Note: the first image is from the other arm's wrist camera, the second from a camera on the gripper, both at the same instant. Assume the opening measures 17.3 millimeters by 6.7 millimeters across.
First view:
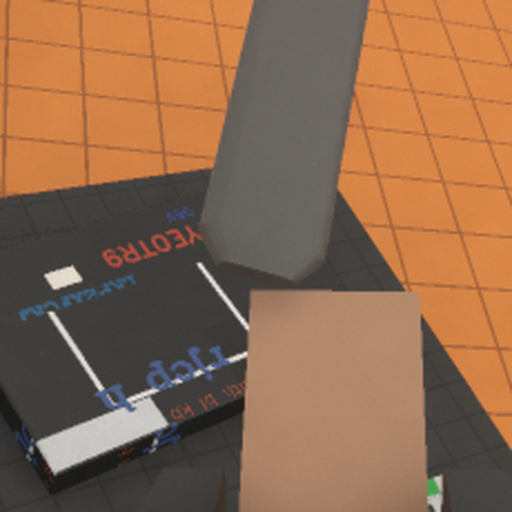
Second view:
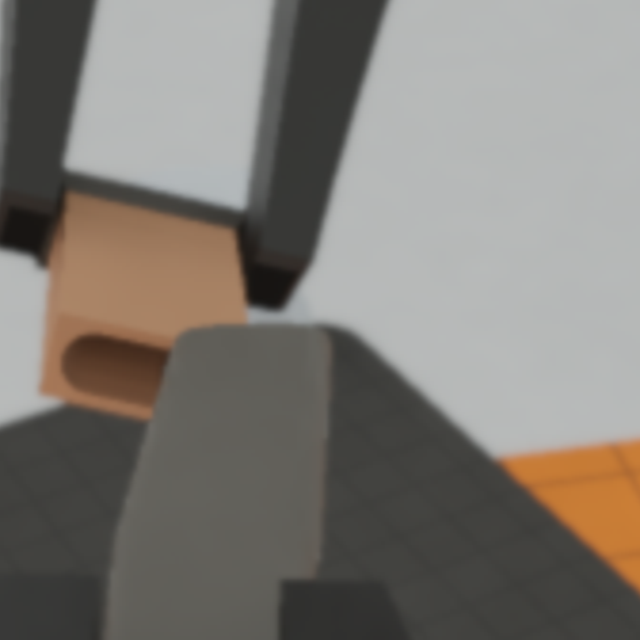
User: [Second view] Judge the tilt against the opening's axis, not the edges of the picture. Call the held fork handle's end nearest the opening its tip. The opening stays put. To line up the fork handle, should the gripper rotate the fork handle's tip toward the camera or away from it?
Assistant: Rotate the tip 6° toward the camera.

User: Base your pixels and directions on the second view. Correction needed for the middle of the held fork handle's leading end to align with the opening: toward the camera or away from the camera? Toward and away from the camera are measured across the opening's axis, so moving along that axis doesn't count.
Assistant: Away

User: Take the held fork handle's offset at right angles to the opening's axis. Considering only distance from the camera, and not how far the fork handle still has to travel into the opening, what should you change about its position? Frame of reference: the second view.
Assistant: Move it farther from the camera

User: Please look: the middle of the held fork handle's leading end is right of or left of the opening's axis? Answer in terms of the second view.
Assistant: Right

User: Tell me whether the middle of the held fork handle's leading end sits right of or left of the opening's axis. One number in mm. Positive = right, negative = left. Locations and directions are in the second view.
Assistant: 11.0

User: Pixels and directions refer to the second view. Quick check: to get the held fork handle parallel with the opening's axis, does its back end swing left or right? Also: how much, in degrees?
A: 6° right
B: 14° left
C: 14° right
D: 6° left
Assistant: A

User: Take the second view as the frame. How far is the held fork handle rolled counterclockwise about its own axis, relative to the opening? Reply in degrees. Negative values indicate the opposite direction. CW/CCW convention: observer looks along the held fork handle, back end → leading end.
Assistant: 18

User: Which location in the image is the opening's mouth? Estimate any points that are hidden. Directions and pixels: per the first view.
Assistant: (335, 310)

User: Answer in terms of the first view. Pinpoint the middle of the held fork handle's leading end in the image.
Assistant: (255, 275)

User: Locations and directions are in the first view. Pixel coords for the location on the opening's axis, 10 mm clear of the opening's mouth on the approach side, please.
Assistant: (335, 241)

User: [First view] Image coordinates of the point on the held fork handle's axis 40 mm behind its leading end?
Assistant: (310, 13)

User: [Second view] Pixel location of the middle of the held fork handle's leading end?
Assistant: (253, 337)

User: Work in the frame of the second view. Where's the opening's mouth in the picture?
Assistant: (145, 375)

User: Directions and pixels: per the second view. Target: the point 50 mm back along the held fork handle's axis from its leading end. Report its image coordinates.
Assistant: (218, 540)

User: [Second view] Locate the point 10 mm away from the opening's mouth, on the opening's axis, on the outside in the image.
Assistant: (147, 419)

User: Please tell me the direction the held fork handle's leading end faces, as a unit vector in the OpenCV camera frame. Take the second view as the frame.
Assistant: [0.09, -0.25, 0.96]

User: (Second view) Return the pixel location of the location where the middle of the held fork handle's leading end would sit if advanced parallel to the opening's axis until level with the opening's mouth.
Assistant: (253, 334)

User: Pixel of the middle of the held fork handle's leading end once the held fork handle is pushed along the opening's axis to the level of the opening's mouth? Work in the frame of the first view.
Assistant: (255, 280)

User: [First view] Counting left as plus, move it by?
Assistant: -9.5 mm

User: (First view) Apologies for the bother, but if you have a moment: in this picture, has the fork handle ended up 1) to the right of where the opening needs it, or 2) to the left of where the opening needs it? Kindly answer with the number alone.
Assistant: 2
